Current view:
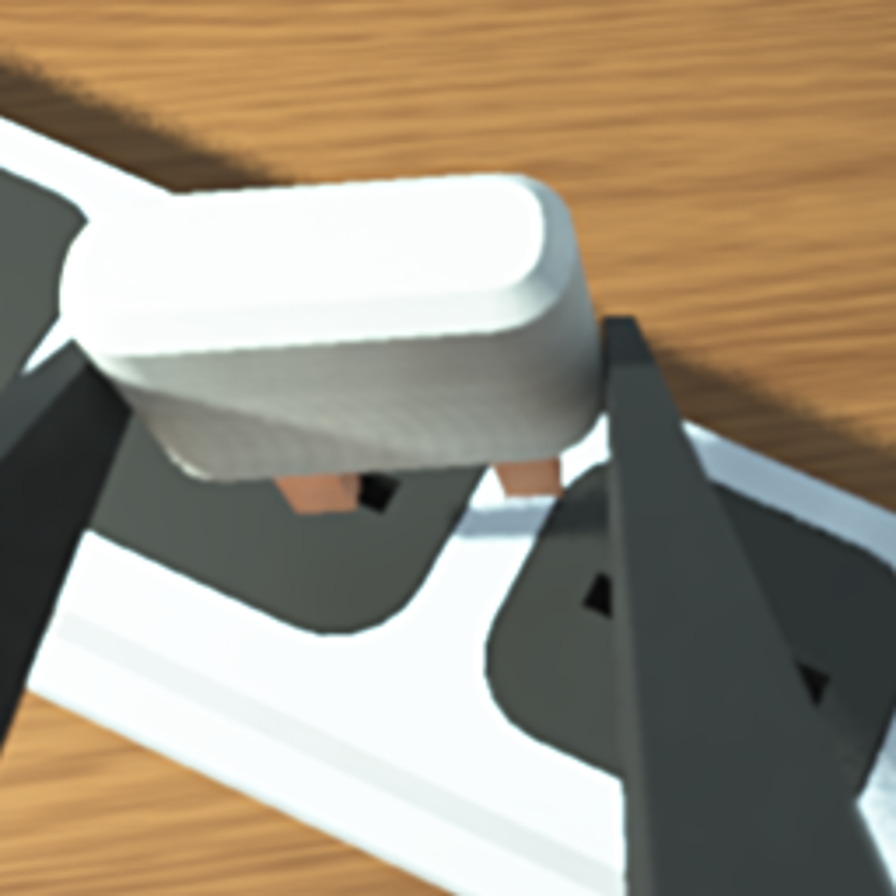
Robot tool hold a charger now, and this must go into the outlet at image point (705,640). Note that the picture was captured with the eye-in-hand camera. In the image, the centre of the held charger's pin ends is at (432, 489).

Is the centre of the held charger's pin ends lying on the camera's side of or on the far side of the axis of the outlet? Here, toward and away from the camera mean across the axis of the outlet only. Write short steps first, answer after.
Tip at (432, 489), outlet at (705, 640)
Gap along the axis ≈ 12.9 mm
Pushed straight in, it lands at (440, 531)
Its miss has a component of 112.5 px away from the camera
Scale that way ≈ 8.46 px/mm
Offset = 112.5 / 8.46 = 13.3 mm
Final answer: Far side
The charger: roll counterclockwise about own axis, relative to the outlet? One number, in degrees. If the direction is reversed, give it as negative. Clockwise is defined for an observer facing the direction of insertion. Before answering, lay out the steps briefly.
Across its tip, its midline runs from (300, 498) to (564, 480)
Matched to the outlet, that would run from (318, 444) to (550, 536)
So it's rolled about 27° counterclockwise
Final answer: 27
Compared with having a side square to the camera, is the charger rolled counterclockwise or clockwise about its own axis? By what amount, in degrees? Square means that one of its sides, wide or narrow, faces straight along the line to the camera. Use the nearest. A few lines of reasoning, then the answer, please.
Across its tip, its midline runs from (300, 498) to (564, 480)
Square to the camera, that would run from (309, 550) to (551, 430)
So it's rolled about 25° clockwise
Final answer: Clockwise, 25°
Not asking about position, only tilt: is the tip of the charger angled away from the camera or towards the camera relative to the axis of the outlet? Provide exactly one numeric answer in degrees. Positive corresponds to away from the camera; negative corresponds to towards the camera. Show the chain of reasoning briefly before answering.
Tip at (432, 489)
30 mm back along its center line: (362, 350)
If it were straight, that would be at (406, 366)
The difference has a component of 17.5 px away from the camera
At about 9.94 px/mm, that's 17.5 / 9.94 = 1.8 mm
Its back end leans asin(1.8 / 30) = 3° that way, so its tip points towards the camera
Final answer: -3
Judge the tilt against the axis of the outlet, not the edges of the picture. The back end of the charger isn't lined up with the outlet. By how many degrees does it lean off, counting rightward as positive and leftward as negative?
-8°
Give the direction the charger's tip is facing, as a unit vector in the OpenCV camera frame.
[0.05, 0.47, 0.88]
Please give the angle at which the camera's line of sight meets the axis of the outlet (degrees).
17°
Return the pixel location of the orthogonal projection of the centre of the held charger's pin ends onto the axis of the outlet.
(714, 605)
